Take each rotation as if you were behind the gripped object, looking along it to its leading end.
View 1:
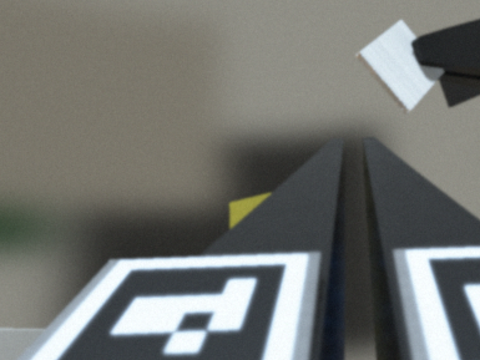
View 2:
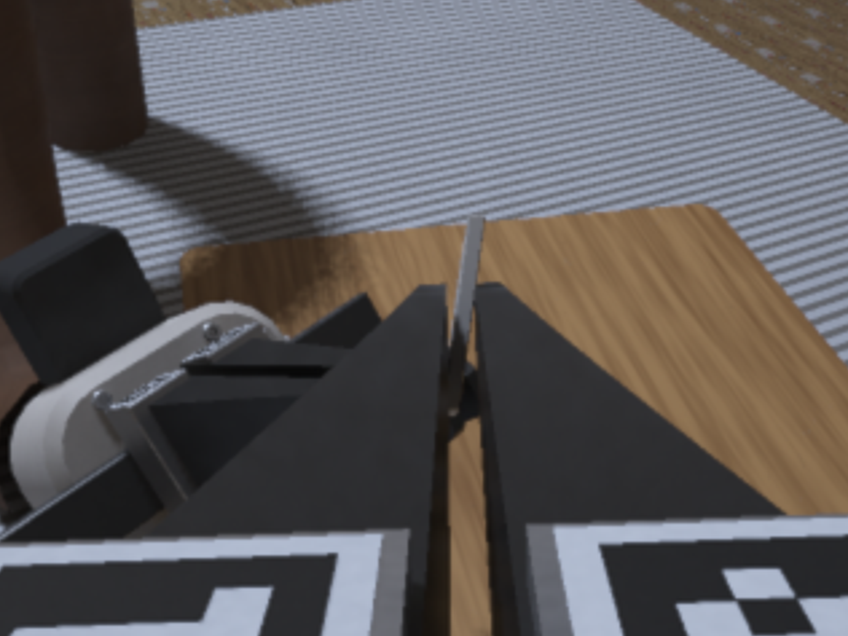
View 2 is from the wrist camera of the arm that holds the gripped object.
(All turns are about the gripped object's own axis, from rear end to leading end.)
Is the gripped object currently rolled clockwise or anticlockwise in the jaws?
Clockwise
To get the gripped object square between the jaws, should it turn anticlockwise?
Yes
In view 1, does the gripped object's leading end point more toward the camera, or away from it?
Toward
